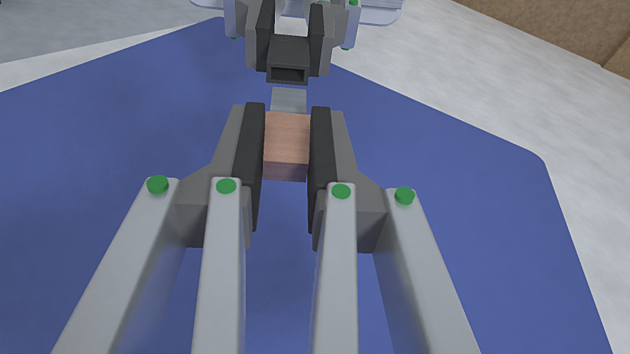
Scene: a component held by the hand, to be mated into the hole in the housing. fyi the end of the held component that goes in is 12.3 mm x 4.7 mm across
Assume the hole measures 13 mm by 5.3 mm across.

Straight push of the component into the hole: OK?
No. Shift the component 0.9 mm left and 1.8 mm toward the camera. Then push it straight in.
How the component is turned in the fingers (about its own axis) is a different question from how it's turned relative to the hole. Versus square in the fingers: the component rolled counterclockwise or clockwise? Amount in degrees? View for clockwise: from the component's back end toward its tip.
Clockwise, 2°
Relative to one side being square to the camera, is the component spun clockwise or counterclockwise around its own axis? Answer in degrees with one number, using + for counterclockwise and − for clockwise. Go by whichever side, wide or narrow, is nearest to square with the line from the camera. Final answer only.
-2
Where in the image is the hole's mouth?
(287, 74)
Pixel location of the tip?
(289, 93)
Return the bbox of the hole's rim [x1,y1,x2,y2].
[270, 66, 304, 82]
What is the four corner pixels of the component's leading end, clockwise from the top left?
(273, 86), (305, 89), (304, 99), (273, 97)
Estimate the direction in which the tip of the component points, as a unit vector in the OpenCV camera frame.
[-0.02, -0.70, 0.72]
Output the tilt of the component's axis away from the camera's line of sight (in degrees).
31°
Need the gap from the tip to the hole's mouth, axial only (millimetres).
10.7 mm
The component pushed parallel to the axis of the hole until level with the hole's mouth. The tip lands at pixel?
(289, 78)
